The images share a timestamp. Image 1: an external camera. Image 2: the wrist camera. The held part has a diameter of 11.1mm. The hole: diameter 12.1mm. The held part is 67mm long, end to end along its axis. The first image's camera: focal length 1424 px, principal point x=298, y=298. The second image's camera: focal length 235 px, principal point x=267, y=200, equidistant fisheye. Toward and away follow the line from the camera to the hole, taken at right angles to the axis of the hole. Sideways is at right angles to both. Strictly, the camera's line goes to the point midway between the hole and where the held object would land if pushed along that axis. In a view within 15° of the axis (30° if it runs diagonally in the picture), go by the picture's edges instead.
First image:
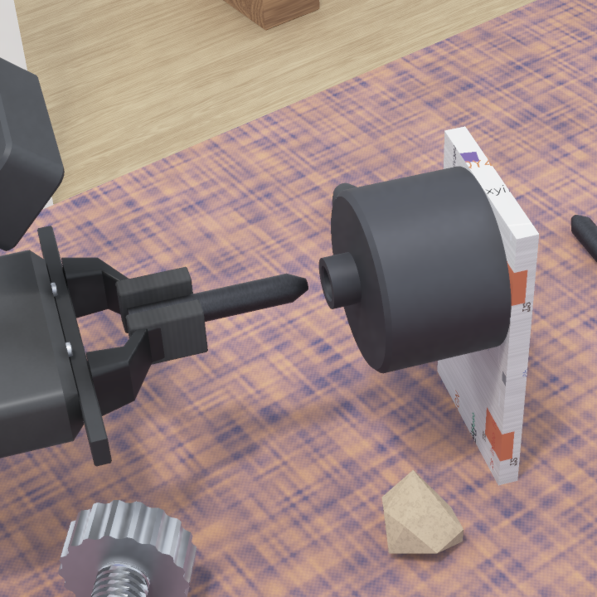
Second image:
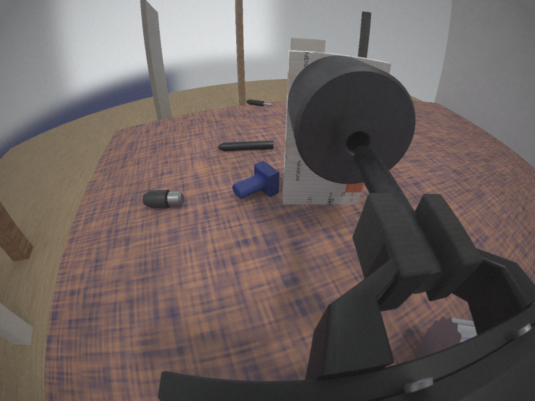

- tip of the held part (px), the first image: x=306, y=284
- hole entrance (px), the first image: x=326, y=283
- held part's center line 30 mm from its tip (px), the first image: x=228, y=301
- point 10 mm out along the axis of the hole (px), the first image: x=300, y=289
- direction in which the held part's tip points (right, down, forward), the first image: [0.96, -0.21, 0.18]
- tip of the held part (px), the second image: x=360, y=150
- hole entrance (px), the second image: x=358, y=143
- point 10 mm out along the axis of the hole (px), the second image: x=365, y=154
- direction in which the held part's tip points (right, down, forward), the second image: [0.00, -0.66, 0.75]
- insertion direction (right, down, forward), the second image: [0.00, -0.66, 0.75]
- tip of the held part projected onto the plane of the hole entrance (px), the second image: x=355, y=143
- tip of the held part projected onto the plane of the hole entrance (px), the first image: x=325, y=280
